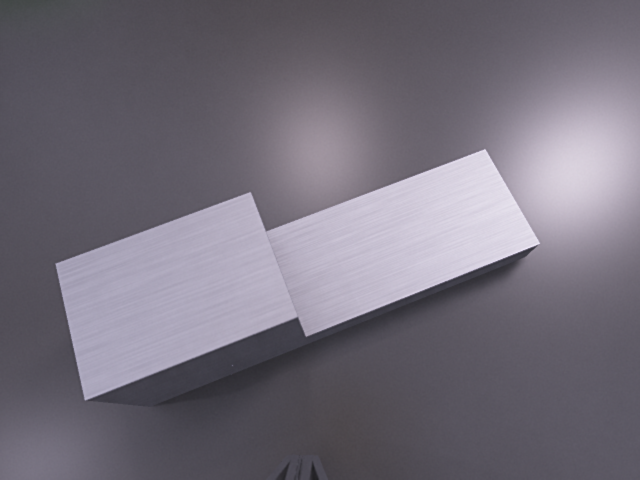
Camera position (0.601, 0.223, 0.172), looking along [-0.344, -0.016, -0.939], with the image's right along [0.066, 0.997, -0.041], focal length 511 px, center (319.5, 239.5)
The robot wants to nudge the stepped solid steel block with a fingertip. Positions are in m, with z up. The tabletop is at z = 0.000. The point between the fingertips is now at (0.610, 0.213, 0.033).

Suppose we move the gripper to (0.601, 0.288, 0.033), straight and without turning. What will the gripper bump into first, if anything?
Nothing

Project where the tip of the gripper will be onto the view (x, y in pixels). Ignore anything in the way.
(596, 408)

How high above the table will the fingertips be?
0.033 m
